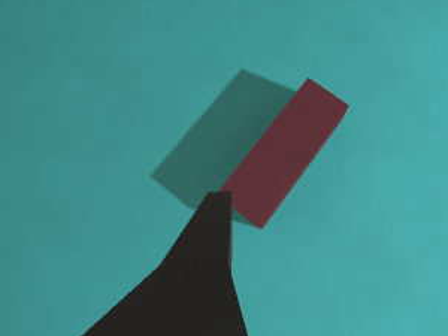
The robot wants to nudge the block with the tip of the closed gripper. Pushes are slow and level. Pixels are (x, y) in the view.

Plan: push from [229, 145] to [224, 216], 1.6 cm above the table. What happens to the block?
It slides, and turns counterclockwise by about 15° (seen from above).
